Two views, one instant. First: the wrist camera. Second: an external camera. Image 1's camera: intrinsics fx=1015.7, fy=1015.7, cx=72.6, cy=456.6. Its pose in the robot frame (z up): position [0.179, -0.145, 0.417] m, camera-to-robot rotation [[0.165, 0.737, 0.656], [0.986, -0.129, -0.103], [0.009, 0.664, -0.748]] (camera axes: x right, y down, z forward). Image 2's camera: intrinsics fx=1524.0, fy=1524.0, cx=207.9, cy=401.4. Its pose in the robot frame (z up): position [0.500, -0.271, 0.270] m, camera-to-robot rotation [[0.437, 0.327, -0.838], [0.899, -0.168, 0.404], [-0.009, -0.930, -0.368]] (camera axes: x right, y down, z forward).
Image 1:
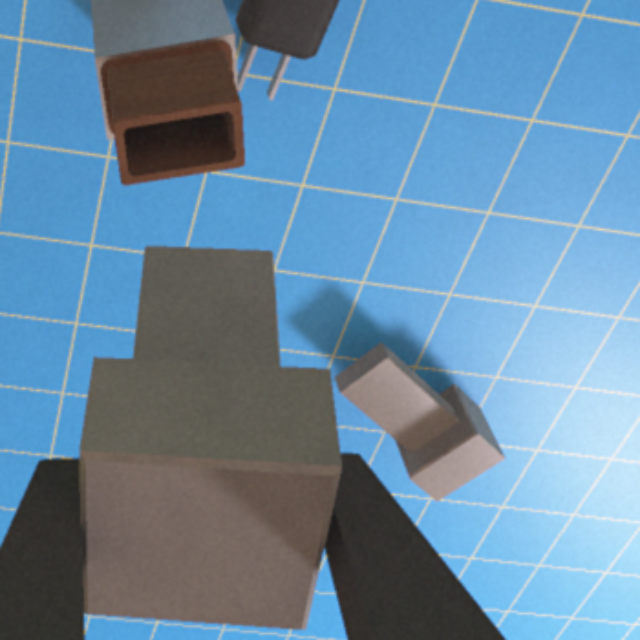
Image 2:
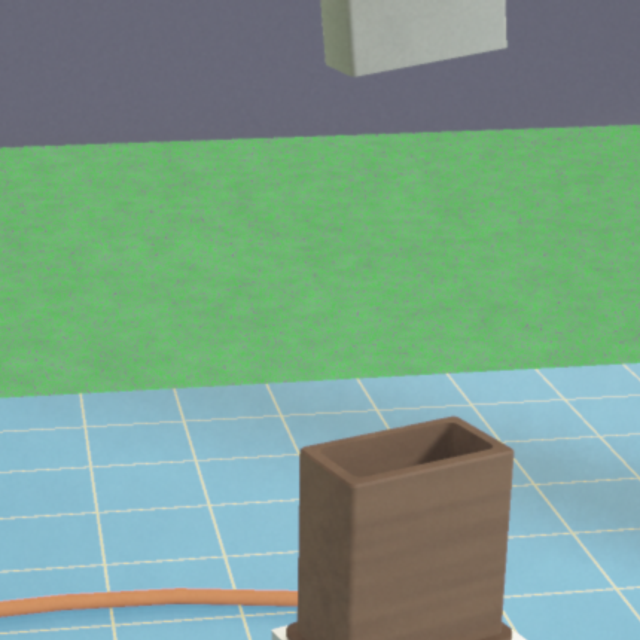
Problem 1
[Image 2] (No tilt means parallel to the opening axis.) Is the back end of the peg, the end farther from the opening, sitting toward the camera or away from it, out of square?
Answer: Toward the camera
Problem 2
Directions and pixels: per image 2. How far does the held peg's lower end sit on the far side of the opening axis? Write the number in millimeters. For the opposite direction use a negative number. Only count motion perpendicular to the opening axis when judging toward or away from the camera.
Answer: 1.9
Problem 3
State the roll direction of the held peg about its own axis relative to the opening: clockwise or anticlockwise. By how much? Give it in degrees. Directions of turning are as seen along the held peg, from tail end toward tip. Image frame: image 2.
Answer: 8° clockwise
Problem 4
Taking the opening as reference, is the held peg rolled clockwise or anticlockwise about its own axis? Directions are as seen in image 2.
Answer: Clockwise
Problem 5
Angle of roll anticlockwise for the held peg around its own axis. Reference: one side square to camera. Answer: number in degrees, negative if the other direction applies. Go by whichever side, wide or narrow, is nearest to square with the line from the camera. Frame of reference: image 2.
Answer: 24
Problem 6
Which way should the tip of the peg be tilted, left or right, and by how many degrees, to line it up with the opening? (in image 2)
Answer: Left, 6 degrees
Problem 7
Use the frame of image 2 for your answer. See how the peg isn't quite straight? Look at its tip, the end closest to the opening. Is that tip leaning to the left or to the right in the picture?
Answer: Right
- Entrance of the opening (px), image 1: [179, 144]
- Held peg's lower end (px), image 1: [206, 272]
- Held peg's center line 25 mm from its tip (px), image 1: [205, 343]
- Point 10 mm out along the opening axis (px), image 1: [183, 161]
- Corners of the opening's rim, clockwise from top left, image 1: [122, 128], [232, 110], [236, 160], [129, 177]
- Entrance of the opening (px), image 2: [406, 448]
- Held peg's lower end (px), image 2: [415, 55]
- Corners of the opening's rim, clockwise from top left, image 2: [315, 449], [452, 421], [497, 447], [356, 478]
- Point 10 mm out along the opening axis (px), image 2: [409, 394]
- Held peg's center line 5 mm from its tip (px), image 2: [413, 23]
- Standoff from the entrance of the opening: 66.7 mm
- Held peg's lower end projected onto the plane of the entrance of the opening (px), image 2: [399, 443]
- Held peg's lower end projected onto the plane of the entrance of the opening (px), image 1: [179, 136]
